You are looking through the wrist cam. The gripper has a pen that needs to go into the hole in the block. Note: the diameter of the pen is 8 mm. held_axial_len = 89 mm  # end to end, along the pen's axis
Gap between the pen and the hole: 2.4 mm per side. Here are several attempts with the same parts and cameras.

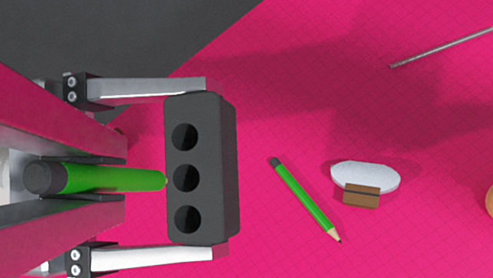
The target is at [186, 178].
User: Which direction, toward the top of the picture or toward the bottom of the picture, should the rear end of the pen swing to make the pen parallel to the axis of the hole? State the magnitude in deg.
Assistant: 0 degrees
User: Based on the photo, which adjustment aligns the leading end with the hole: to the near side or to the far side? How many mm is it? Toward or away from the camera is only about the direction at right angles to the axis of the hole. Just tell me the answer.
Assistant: 0.5 mm to the near side
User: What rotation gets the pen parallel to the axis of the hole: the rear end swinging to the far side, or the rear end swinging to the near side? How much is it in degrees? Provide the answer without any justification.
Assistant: 0 degrees
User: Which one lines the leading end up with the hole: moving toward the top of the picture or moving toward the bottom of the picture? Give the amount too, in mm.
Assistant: 1.5 mm up
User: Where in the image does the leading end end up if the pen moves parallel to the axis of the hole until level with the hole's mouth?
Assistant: [185, 181]

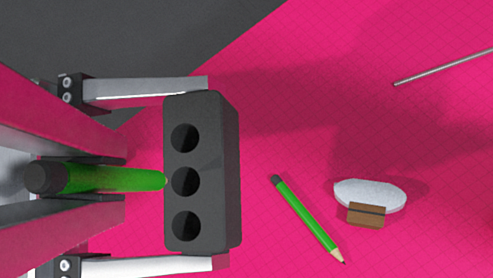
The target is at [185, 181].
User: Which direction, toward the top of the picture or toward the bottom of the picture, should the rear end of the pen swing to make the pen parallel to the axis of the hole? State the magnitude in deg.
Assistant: 4 degrees up
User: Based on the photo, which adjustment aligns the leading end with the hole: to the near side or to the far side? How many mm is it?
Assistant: 4.5 mm to the near side
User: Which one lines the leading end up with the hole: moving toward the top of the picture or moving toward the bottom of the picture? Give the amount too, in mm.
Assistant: 1.3 mm up
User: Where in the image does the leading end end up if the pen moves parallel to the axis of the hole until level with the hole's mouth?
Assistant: [174, 182]

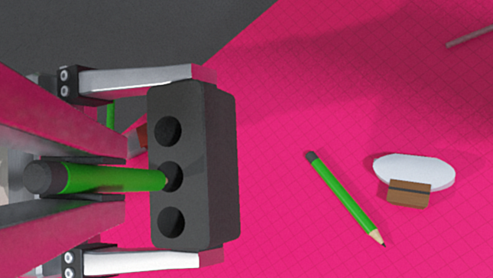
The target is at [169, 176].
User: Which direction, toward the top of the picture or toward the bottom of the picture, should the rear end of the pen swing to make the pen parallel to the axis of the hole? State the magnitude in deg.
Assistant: 1 degree down
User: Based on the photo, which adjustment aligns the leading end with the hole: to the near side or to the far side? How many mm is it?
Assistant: 0.4 mm to the near side
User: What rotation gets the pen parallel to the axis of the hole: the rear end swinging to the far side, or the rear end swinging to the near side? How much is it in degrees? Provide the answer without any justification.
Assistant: 8 degrees to the far side
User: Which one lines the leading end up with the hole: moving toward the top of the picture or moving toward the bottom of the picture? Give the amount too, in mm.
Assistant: 1.7 mm up
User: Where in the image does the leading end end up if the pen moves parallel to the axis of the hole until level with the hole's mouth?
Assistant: [168, 180]

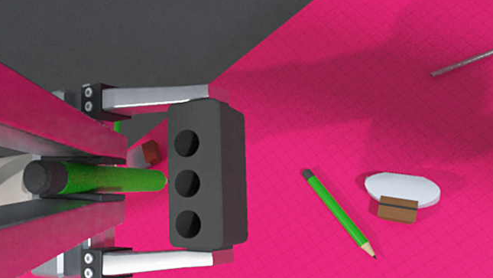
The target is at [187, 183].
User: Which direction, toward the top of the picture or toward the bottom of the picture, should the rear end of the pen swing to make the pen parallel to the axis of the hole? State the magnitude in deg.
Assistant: 1 degree up
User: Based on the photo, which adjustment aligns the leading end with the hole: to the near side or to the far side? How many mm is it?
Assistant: 3.4 mm to the far side
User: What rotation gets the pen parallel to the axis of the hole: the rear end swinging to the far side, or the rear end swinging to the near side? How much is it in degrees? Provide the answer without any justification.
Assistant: 7 degrees to the far side
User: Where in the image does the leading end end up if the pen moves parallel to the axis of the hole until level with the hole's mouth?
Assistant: [194, 183]

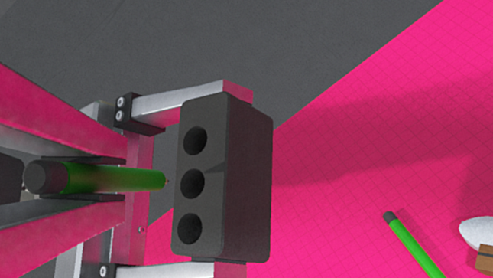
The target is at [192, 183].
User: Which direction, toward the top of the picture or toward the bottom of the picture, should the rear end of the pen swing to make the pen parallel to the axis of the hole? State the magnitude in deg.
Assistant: 5 degrees up
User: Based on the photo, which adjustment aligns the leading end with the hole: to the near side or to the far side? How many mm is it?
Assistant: 4.7 mm to the near side
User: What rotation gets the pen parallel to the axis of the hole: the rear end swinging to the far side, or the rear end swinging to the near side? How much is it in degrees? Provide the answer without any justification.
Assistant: 24 degrees to the far side
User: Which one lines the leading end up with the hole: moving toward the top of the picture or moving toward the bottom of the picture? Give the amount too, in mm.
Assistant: 1.8 mm up
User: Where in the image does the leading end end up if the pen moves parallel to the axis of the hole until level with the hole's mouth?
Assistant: [182, 185]

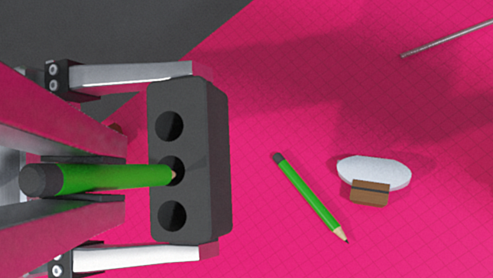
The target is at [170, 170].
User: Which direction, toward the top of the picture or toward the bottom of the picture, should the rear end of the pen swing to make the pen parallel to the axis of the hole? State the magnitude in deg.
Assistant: 2 degrees up
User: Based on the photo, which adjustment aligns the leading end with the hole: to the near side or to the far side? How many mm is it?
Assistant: 3.5 mm to the far side
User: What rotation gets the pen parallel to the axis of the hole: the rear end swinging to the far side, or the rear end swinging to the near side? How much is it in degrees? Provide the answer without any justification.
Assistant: 2 degrees to the near side
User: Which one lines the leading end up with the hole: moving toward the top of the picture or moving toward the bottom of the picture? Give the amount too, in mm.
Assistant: 1.2 mm up
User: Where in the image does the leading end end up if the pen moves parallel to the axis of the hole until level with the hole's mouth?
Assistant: [178, 174]

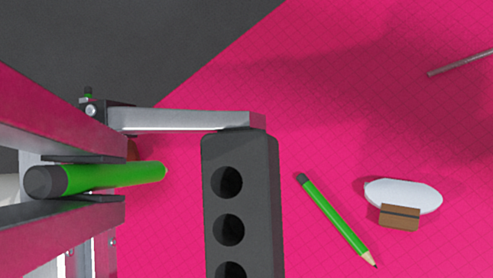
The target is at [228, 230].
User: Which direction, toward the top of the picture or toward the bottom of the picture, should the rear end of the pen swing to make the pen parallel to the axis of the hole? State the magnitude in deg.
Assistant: 2 degrees up
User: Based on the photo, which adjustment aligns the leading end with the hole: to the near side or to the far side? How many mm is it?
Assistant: 19.3 mm to the near side
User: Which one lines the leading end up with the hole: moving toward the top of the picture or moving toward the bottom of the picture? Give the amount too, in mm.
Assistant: 27.9 mm down
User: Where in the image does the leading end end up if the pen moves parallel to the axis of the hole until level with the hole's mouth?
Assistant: [169, 169]
